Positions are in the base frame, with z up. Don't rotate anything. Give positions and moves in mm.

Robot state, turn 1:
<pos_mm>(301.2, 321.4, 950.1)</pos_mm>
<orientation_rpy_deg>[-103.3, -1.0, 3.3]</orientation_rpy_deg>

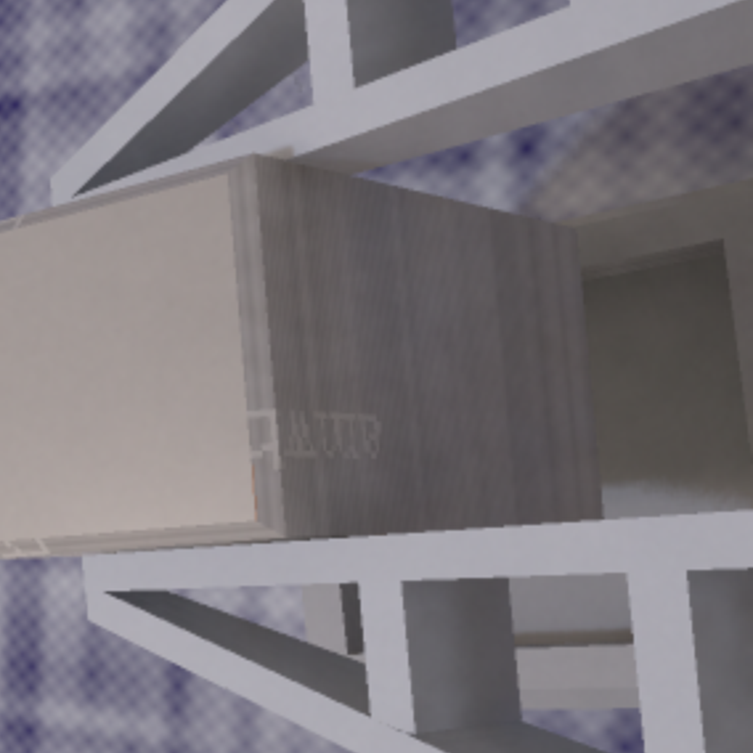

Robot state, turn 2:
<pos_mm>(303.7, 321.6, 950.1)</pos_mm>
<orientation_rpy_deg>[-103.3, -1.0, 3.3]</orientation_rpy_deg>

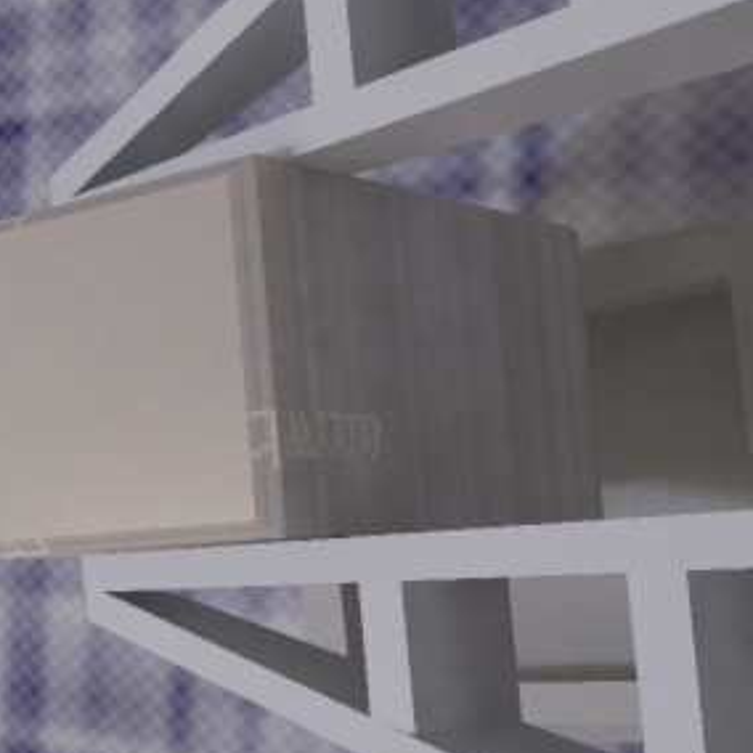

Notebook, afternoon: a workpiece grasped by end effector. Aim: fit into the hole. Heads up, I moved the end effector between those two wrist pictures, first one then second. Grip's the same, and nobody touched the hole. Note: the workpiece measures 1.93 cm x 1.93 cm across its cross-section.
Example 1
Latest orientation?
[-103.3, -1.0, 3.3]
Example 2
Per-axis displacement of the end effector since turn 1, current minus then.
(2.5, 0.2, 0.0)
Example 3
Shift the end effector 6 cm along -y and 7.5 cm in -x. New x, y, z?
(228.7, 261.6, 950.1)
